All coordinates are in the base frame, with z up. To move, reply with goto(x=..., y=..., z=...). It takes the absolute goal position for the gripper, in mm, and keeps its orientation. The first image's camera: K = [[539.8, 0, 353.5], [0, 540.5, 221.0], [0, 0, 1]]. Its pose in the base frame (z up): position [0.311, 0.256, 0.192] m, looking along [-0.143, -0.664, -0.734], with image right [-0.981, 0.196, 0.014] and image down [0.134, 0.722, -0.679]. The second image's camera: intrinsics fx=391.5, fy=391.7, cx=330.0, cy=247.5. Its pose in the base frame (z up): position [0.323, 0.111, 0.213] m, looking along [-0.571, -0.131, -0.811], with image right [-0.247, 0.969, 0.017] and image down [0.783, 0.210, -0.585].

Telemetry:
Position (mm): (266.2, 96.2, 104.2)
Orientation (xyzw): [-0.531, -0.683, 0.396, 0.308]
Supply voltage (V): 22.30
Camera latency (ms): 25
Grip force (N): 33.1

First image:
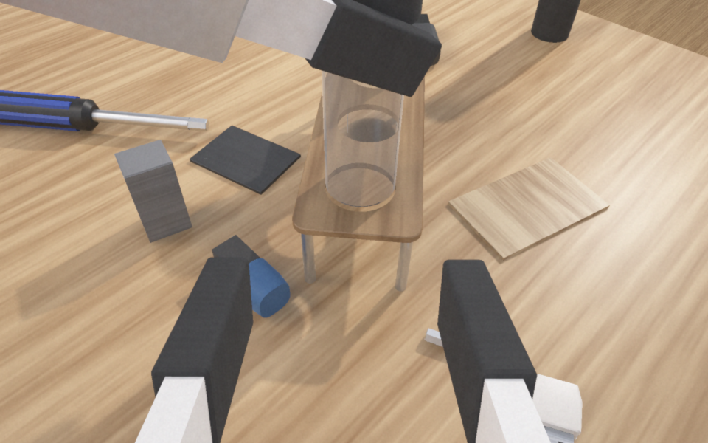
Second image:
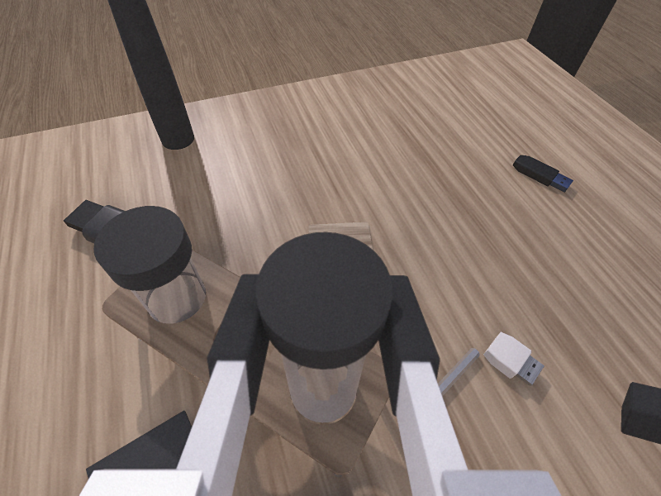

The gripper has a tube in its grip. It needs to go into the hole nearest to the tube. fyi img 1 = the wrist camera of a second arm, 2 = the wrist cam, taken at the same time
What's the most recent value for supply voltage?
22.30 V

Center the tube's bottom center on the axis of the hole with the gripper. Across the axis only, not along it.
goto(x=266.2, y=96.2, z=104.2)
